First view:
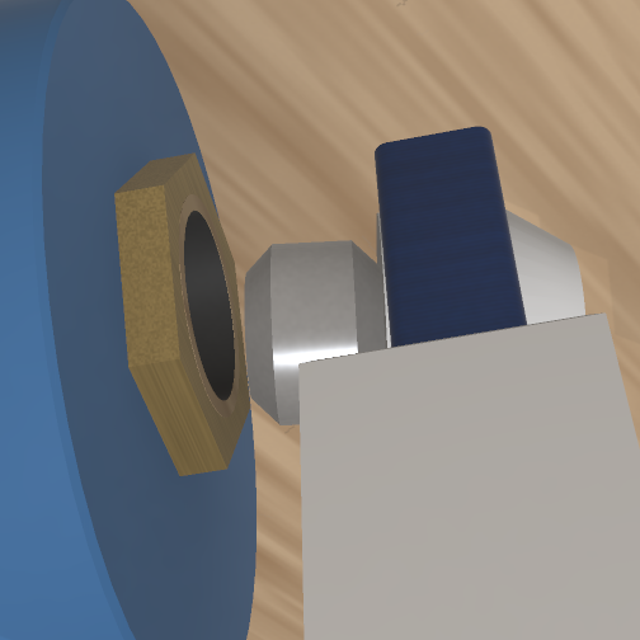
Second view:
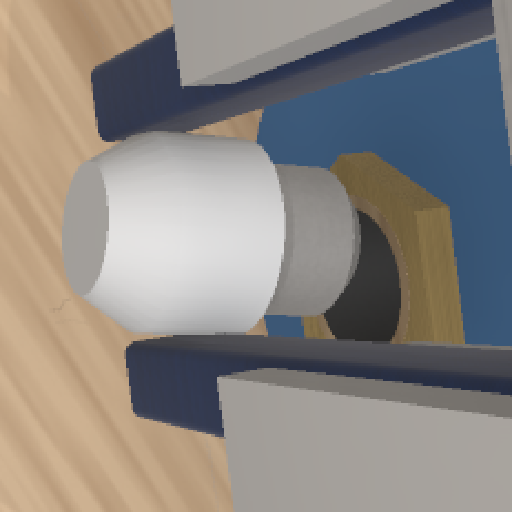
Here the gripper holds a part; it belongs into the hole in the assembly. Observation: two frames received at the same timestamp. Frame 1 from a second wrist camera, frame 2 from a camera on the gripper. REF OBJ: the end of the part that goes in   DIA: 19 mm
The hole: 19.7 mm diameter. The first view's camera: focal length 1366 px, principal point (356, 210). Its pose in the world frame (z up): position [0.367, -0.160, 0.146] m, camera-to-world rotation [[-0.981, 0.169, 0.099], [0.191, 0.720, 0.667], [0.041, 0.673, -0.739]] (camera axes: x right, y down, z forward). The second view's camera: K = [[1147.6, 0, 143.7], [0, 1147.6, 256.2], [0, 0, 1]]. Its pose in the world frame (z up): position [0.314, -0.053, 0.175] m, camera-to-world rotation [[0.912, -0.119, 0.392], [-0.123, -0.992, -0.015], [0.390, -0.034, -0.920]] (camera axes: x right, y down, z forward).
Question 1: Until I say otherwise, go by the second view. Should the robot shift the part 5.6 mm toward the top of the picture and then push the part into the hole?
No. That move goes the wrong way. Swing the part's rear end 10° toward the bottom of the picture, pivoting on its tip. Shift the part 5.6 mm toward the bottom of the picture. Then guide it straight in.
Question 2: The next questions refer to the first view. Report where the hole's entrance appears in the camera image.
(210, 305)
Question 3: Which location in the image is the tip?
(249, 335)
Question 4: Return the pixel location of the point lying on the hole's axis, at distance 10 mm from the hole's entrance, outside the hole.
(306, 289)
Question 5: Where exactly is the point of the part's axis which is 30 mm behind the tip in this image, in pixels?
(534, 321)
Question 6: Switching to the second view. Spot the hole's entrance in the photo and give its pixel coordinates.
(355, 283)
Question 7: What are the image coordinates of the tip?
(331, 243)
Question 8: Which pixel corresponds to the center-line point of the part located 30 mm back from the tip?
(115, 230)
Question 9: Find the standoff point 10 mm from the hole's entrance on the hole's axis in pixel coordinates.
(289, 293)
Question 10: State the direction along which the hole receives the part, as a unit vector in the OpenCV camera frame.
[0.91, -0.12, 0.39]
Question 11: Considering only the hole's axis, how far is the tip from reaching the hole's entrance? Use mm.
2.7 mm
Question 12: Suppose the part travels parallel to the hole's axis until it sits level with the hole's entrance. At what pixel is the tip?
(349, 240)
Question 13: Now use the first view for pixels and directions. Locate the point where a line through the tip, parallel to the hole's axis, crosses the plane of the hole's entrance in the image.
(224, 339)
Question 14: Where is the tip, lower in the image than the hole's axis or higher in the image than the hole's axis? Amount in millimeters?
Lower, 3.8 mm
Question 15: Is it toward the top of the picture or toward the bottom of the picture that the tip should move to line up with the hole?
Up
